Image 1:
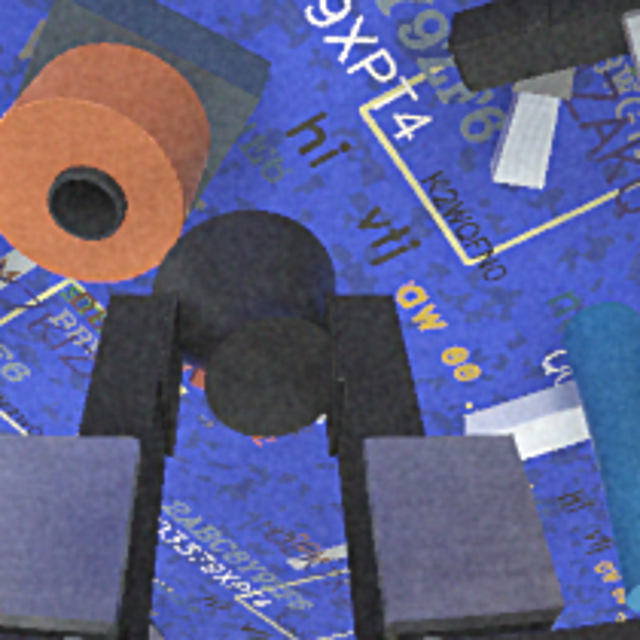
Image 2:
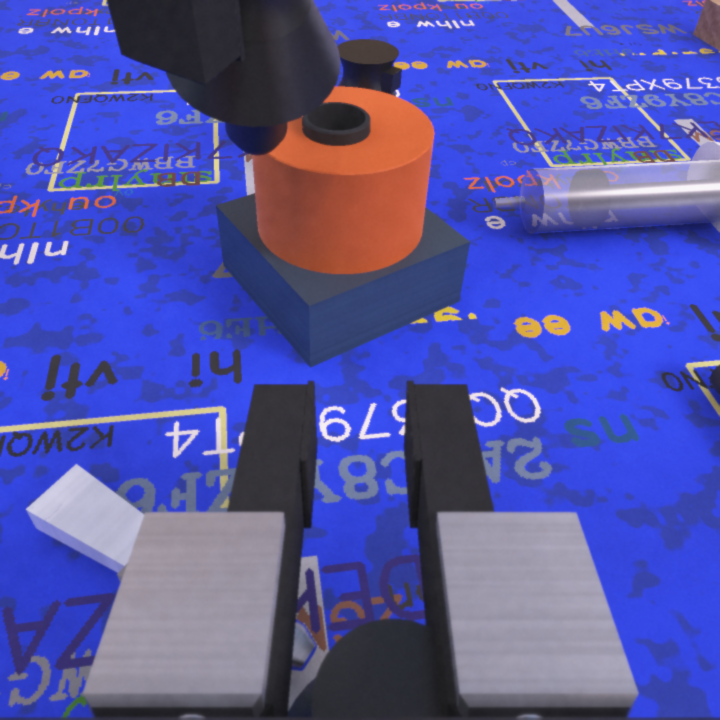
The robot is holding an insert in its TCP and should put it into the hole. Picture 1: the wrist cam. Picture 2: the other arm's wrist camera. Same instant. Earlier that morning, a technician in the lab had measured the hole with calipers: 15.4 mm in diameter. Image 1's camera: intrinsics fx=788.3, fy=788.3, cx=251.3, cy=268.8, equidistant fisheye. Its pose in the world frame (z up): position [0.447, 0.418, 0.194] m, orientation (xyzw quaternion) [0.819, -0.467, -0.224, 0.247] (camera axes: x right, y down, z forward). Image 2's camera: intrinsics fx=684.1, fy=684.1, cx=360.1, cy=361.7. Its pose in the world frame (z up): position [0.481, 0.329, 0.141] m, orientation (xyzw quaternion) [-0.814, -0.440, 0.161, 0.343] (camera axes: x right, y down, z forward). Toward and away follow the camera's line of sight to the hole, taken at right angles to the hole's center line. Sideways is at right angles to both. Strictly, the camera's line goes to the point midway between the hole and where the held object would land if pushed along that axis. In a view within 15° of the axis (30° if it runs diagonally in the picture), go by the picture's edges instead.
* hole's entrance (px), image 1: [84, 208]
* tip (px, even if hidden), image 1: [228, 249]
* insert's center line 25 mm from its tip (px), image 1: [247, 303]
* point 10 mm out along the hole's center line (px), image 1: [69, 235]
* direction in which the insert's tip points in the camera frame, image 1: [-0.17, -0.41, 0.90]
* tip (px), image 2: [256, 137]
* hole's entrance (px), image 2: [336, 116]
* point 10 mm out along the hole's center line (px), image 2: [337, 78]
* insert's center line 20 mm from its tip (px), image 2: [253, 67]
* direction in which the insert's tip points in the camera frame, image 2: [-0.11, 0.38, 0.92]
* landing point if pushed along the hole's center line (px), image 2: [259, 171]
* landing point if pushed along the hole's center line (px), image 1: [234, 226]

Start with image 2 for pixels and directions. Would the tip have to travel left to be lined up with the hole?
no

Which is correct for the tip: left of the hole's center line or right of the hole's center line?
left

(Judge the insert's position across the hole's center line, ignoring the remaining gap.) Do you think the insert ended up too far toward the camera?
Yes

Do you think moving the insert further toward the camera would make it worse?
Yes

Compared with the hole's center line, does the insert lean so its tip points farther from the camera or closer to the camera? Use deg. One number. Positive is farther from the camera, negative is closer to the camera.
+22

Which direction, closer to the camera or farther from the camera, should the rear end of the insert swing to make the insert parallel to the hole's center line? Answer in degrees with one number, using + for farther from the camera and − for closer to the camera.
+22

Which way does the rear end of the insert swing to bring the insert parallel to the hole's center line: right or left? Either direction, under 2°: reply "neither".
left

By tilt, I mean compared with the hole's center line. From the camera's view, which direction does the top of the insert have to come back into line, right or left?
Left
